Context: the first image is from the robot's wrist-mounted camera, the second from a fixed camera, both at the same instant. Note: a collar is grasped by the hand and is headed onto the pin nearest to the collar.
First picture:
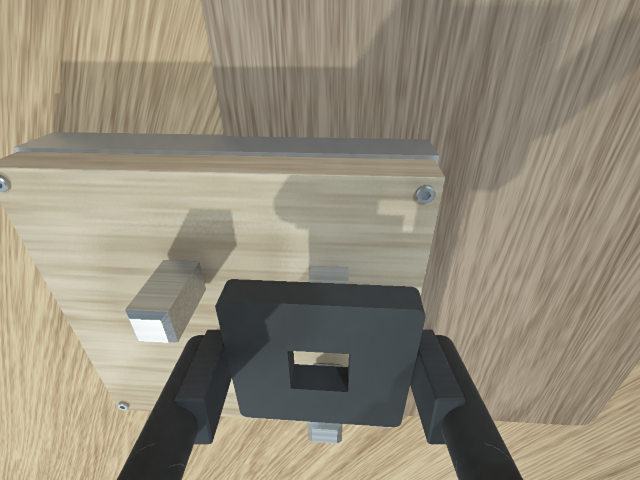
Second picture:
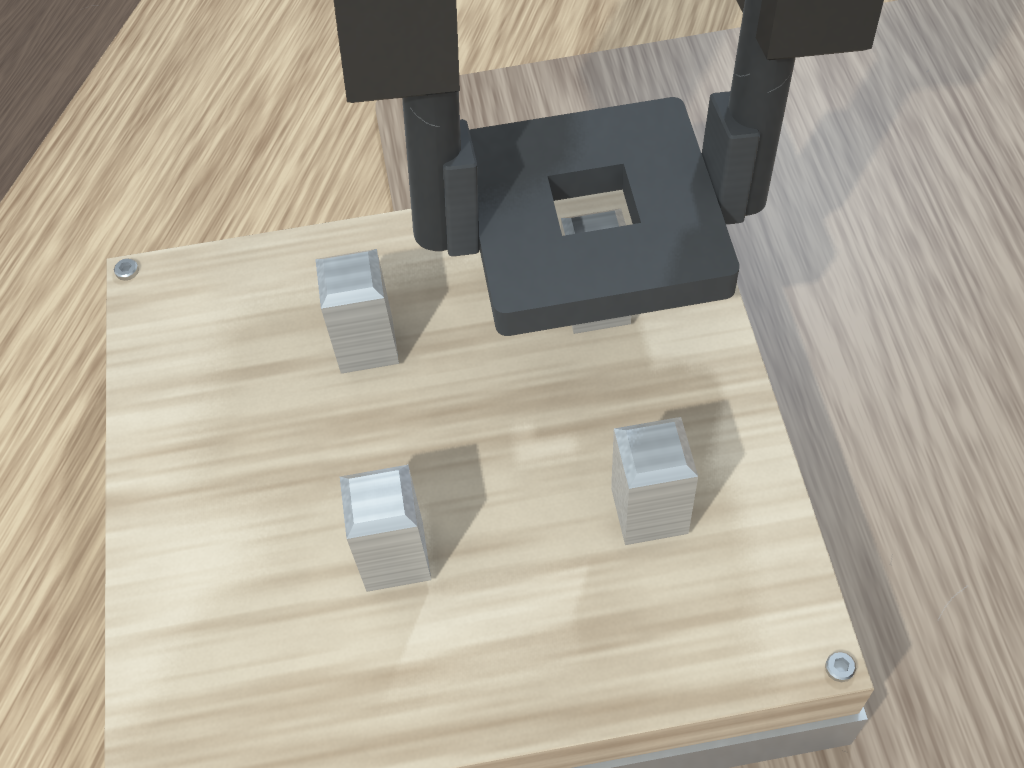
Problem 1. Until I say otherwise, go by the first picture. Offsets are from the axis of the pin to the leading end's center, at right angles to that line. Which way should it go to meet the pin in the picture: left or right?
Right

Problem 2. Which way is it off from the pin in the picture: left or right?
Left
